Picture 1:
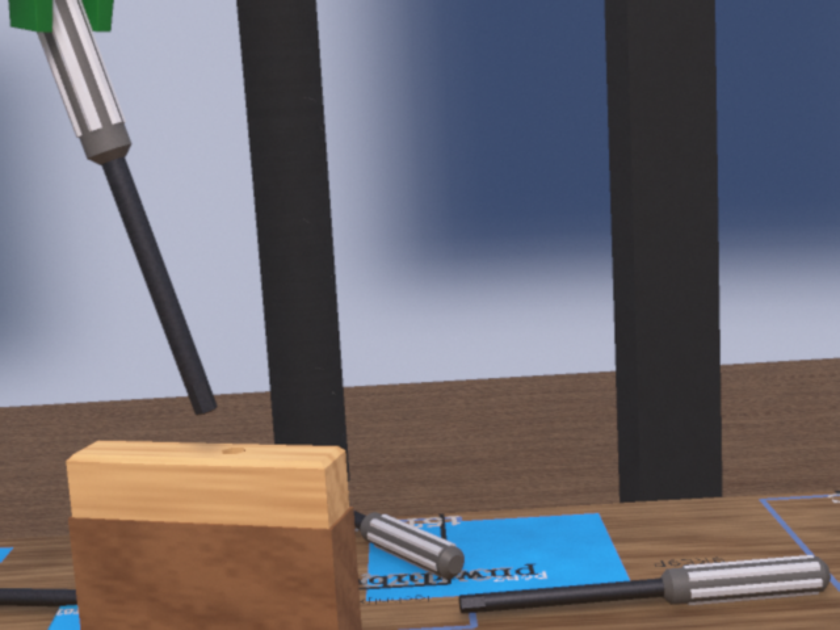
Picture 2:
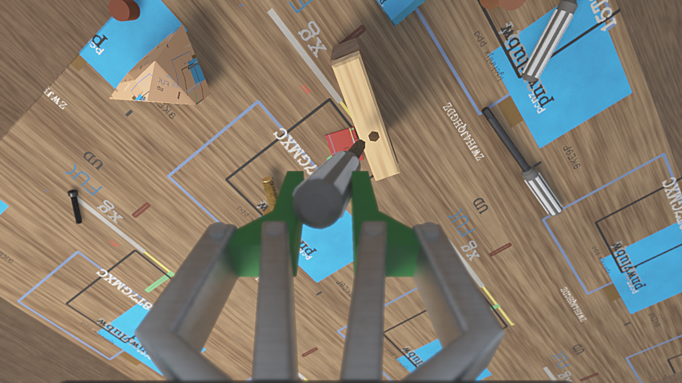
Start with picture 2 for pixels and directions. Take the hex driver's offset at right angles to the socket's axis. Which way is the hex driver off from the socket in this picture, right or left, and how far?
Left, 10 mm
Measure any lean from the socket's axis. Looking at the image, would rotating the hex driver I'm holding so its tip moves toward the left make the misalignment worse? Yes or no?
No
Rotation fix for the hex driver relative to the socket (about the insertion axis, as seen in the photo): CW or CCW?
CCW
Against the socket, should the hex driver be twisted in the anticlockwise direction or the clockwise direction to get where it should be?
anticlockwise
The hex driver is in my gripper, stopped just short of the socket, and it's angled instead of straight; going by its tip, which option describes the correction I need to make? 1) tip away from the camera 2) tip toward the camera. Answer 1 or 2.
2
